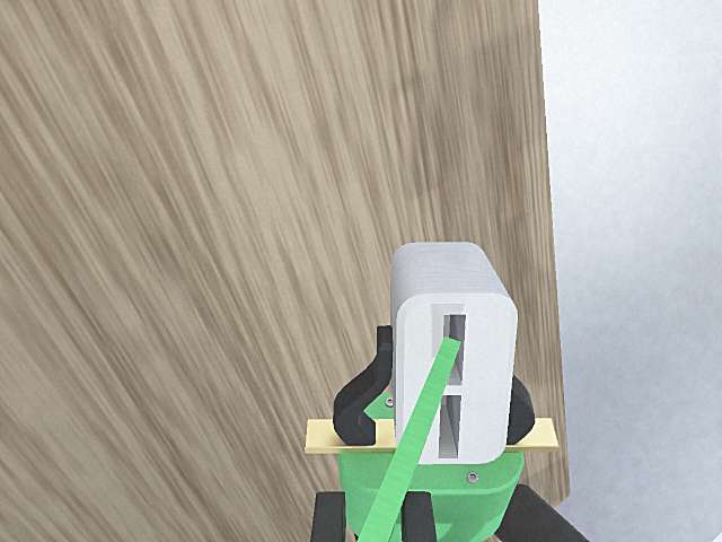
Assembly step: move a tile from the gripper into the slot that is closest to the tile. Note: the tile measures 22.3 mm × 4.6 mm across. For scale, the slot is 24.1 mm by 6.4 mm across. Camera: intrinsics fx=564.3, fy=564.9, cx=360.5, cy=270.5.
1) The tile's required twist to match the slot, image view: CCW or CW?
CCW
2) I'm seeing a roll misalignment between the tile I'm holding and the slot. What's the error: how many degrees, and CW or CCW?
13.8° CW
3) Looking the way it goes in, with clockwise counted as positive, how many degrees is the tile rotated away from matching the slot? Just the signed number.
+13.8
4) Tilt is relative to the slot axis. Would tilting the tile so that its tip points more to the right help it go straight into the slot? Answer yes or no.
no
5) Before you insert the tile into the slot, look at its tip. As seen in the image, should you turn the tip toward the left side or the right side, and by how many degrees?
The left side, 18.0 degrees
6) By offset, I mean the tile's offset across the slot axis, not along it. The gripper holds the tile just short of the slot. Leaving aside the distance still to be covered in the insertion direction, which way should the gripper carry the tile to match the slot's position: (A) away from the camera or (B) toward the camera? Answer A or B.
A
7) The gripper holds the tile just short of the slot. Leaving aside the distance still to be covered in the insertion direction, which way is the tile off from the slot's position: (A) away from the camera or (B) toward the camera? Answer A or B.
B
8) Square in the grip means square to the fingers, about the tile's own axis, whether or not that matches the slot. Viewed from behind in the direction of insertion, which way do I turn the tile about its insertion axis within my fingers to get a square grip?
Anticlockwise
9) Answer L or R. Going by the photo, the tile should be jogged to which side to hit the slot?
R
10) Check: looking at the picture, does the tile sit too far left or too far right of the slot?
Too far left
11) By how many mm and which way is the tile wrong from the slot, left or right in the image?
4.6 mm left
